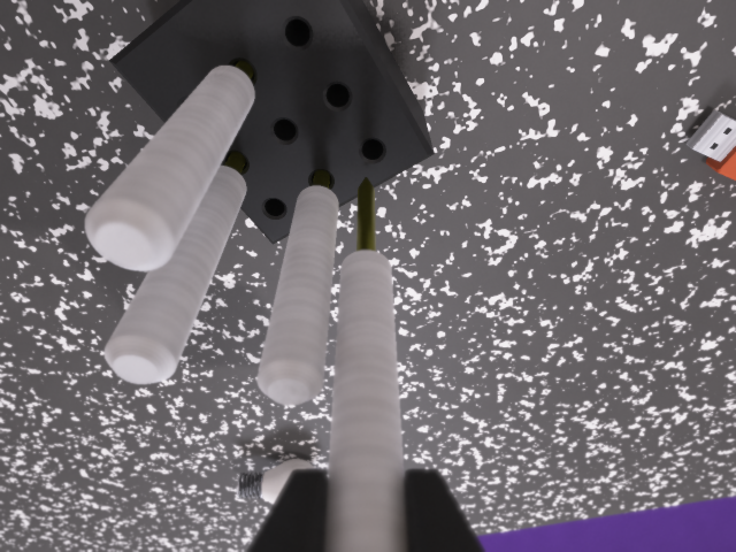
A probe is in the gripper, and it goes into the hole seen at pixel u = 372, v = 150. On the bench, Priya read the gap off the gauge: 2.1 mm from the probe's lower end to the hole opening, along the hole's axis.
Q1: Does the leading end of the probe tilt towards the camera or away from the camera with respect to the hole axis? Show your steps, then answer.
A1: Leading end at [366, 177]
50 mm back along its center line: [366, 312]
If it were straight, that would be at [366, 301]
The difference has a component of 10.9 px away from the camera
At about 4.05 px/mm, that's 10.9 / 4.05 = 2.7 mm
Its back end leans asin(2.7 / 50) = 3° that way, so its leading end points towards the camera
=> towards
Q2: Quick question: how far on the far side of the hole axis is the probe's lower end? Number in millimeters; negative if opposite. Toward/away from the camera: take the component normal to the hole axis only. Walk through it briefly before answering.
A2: Leading end at [366, 177], hole at [372, 150]
Gap along the axis ≈ 2.1 mm
Pushed straight in, it lands at [366, 174]
Its miss has a component of 23.3 px away from the camera
Scale that way ≈ 3.57 px/mm
Offset = 23.3 / 3.57 = 6.5 mm
=> 6.5
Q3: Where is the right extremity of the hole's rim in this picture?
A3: [383, 150]
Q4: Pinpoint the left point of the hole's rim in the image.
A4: [361, 151]
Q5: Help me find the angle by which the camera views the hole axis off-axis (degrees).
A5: 23 degrees
